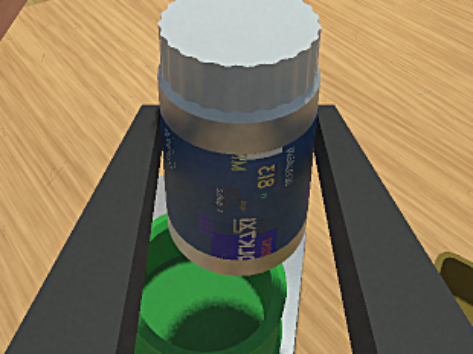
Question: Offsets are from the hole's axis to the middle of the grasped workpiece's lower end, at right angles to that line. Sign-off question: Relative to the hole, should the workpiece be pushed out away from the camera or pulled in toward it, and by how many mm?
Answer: Out away from the camera, 3.8 mm

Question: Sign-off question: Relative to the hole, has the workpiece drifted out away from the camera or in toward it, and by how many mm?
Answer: In toward the camera, 3.8 mm

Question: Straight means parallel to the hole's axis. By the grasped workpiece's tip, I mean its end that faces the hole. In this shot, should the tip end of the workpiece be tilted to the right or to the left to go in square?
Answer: It should be tilted to the left.

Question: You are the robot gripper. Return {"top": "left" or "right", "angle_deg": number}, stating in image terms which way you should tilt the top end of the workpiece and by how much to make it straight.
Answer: {"top": "right", "angle_deg": 6}

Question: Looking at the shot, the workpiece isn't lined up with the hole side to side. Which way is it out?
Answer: Right
